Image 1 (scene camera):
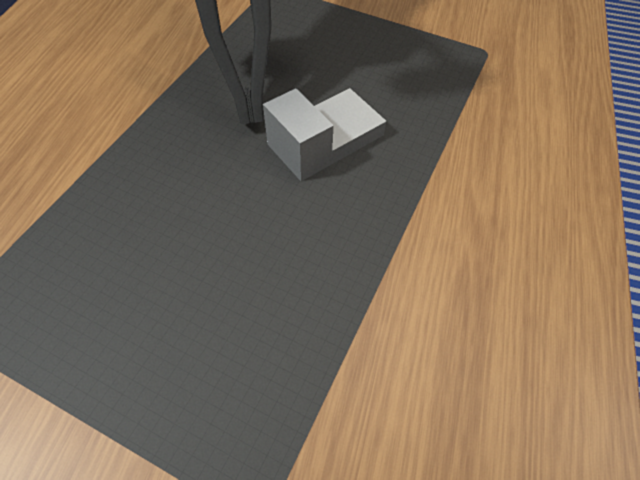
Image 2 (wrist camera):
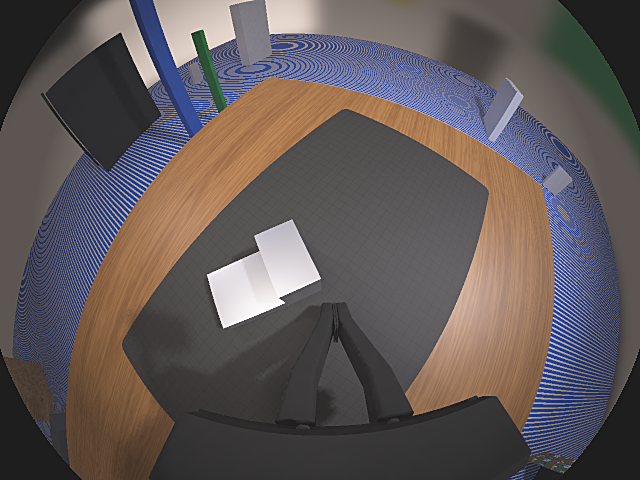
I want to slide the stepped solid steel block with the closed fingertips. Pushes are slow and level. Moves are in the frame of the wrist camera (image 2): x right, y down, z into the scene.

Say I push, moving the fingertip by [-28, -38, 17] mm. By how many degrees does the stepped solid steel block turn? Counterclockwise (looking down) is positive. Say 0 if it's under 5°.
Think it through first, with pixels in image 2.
The push goes from [334, 311] to [300, 262].
In image 2, it goes mostly up.
The center of mass is at [270, 276].
The push's line passes right of the center of mass.
Pushing up, right of the center of mass, turns it counterclockwise.
Answer: 32

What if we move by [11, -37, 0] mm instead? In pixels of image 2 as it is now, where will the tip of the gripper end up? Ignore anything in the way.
[348, 265]

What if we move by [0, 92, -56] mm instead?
[335, 440]
